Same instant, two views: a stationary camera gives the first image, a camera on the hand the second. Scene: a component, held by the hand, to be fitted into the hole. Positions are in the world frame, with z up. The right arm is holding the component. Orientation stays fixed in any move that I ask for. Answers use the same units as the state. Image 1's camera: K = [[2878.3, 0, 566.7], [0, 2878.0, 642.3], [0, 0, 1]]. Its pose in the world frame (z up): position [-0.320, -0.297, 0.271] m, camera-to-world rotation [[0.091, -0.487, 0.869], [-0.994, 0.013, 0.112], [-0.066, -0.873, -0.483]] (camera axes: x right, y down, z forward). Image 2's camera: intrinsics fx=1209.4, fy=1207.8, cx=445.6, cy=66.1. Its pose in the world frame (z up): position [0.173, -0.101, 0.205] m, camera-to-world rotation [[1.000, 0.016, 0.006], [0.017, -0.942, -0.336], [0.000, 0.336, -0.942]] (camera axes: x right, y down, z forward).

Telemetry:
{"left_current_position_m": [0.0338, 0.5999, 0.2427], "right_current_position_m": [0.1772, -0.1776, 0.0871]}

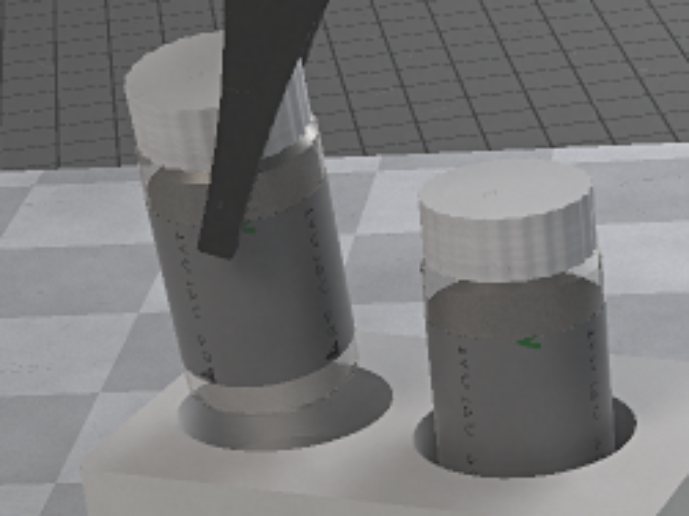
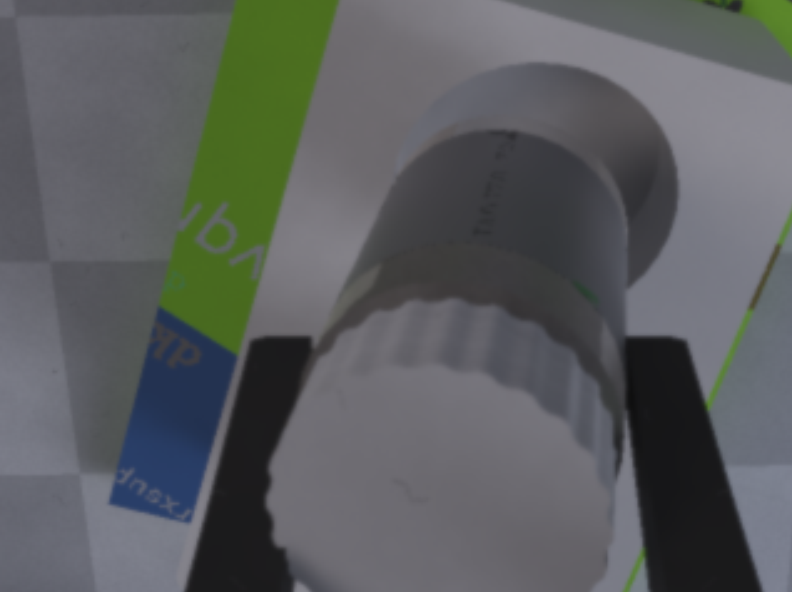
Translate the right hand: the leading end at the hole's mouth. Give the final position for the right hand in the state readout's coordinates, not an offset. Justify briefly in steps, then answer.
Now at [0.1772, -0.1776, 0.0871]
Move by [0.0046, -0.0002, -0.0085]
x: 0.1772 + 0.0046 = 0.1818
y: -0.1776 - 0.0002 = -0.1778
z: 0.0871 - 0.0085 = 0.0786
Final answer: [0.1818, -0.1778, 0.0786]
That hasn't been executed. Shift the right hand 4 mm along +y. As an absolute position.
[0.1772, -0.1736, 0.0871]
